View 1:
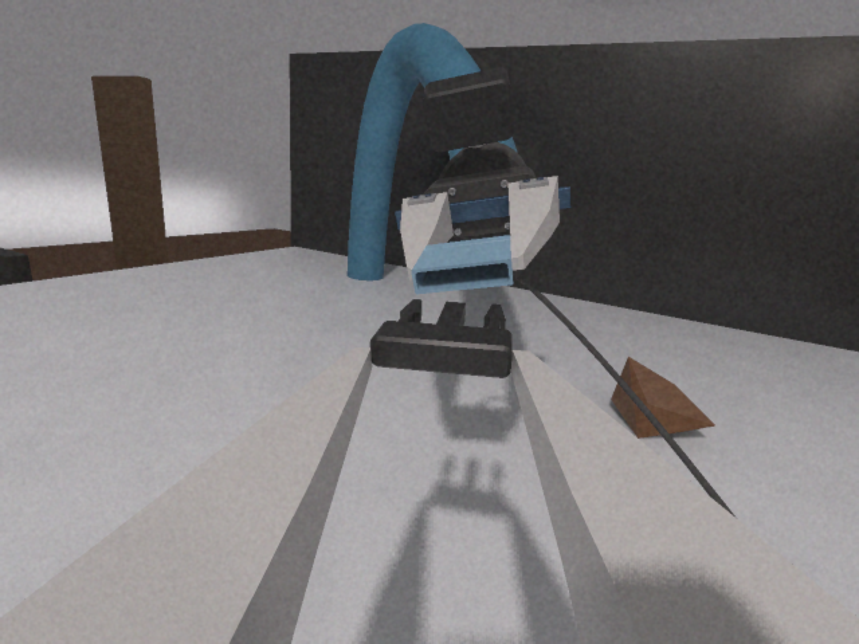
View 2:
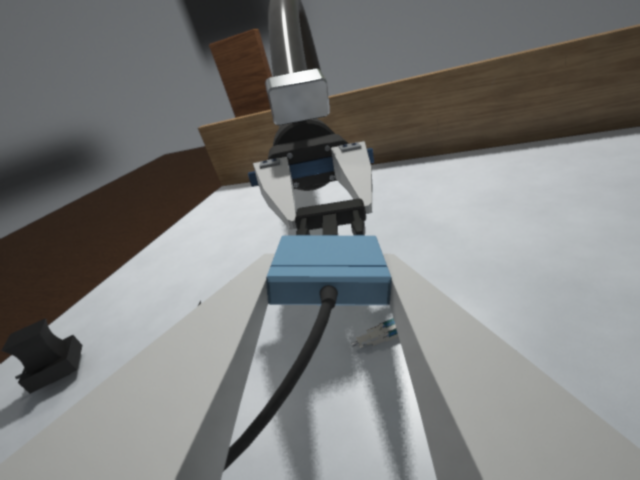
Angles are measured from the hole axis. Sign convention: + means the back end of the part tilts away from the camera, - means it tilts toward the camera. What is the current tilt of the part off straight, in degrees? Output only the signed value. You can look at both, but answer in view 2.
-5
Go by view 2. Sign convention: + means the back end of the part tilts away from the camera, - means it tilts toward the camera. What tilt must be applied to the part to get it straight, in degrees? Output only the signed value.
+5
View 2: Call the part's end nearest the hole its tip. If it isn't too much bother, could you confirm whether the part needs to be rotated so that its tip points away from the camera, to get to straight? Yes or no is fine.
No
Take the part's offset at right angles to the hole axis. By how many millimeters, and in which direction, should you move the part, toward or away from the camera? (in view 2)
5 mm toward the camera
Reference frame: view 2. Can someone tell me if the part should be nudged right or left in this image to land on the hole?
It should be nudged left.
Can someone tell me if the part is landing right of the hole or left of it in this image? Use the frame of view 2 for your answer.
It's landing right of it.
